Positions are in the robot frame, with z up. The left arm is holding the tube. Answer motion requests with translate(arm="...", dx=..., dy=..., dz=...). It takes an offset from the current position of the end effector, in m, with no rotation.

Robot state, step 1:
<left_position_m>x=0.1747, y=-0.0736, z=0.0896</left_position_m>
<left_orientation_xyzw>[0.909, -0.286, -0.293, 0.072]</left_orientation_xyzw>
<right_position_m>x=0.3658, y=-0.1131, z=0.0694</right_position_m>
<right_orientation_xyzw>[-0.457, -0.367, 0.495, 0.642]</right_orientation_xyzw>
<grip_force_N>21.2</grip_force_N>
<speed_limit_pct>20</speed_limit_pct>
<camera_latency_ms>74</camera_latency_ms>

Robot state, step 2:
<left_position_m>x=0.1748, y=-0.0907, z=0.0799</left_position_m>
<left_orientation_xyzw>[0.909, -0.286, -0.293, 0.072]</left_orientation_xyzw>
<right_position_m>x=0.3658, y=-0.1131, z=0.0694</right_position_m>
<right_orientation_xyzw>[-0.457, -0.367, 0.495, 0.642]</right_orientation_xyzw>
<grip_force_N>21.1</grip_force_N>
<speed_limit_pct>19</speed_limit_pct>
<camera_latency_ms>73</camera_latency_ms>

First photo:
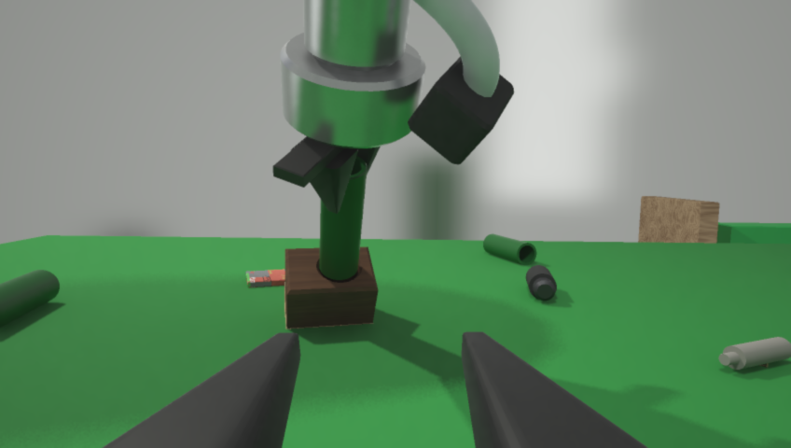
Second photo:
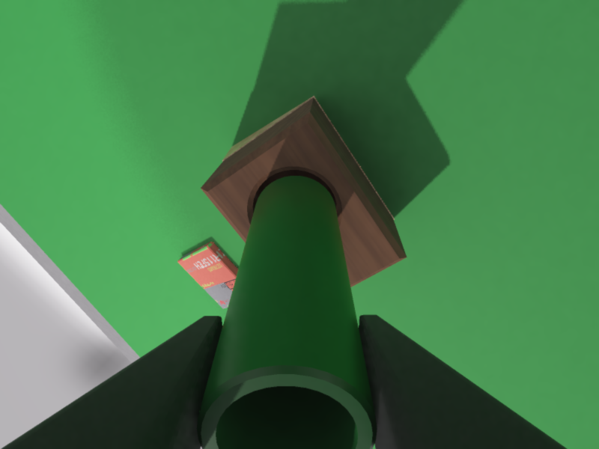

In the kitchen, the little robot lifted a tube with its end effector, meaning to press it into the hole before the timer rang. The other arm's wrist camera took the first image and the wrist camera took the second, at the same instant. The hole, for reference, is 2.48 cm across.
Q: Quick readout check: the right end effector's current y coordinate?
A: -0.1131
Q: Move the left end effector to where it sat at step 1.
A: translate(arm="left", dx=-0.0001, dy=0.0171, dz=0.0097)
